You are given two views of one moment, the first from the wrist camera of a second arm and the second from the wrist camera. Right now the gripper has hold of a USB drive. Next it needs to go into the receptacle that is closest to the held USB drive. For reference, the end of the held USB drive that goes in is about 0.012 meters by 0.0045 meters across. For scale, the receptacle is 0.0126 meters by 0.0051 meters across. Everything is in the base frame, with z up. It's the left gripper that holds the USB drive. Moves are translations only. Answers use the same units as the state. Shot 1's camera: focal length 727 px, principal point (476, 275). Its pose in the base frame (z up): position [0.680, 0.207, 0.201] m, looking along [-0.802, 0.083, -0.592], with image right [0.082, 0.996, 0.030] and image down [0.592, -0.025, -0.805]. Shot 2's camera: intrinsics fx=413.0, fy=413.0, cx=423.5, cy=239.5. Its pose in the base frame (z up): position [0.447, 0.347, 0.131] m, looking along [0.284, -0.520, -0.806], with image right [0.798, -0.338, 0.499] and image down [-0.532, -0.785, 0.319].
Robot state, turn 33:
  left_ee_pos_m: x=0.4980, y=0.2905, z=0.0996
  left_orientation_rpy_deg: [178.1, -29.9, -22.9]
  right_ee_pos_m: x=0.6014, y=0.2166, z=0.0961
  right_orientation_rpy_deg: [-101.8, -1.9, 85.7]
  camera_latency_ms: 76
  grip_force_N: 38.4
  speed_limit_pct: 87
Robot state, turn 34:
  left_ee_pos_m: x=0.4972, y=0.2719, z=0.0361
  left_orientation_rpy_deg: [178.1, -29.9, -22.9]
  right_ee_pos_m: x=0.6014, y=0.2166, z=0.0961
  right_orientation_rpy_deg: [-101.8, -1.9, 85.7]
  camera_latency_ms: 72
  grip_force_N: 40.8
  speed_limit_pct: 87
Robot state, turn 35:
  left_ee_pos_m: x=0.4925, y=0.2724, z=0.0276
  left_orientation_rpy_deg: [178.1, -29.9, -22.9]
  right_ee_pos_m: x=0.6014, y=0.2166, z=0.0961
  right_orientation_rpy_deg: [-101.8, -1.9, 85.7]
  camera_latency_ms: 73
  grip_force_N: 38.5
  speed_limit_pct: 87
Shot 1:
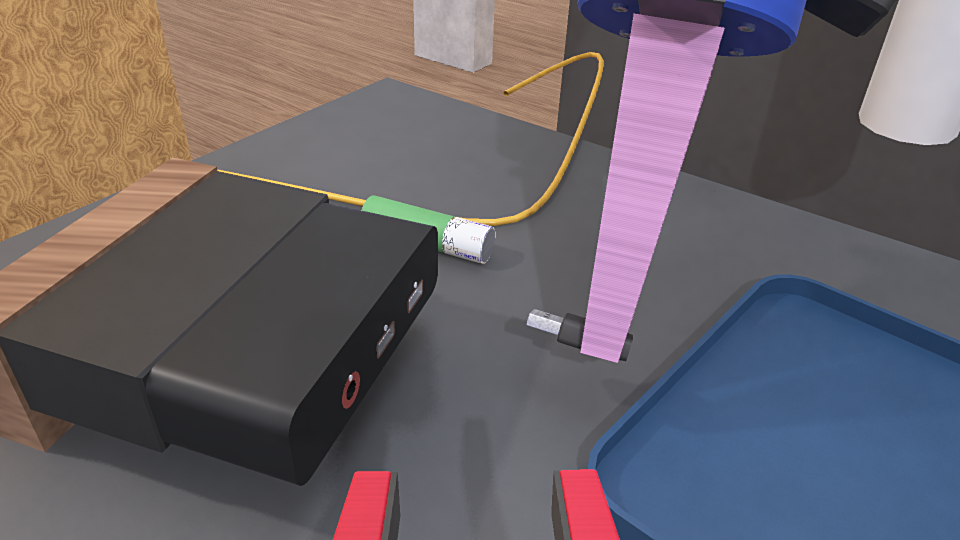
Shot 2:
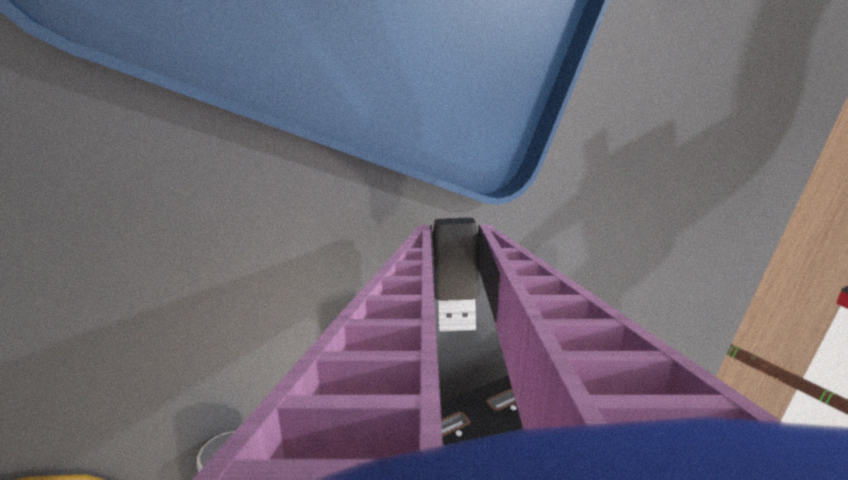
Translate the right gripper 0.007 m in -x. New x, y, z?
x=0.5944, y=0.2166, z=0.0961
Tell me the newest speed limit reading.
87%
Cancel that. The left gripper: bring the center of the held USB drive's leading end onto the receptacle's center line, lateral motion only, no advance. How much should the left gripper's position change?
x=0.0011, y=-0.0005, z=-0.0024
